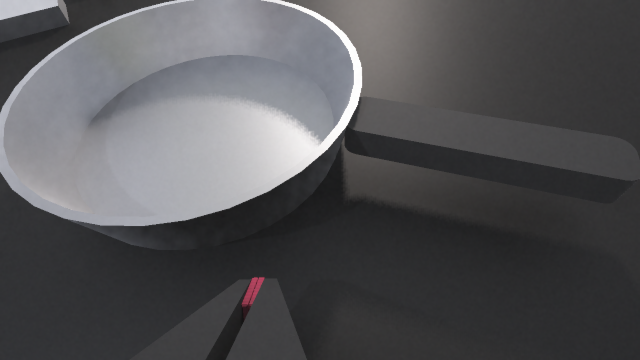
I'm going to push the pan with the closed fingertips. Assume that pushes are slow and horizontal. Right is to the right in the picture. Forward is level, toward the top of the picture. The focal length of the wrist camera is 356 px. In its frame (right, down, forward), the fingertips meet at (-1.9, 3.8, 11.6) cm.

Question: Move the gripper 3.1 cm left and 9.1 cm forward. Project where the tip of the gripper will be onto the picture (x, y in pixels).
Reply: (215, 111)

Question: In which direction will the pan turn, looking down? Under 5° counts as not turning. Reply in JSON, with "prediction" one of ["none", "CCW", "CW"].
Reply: {"prediction": "none"}
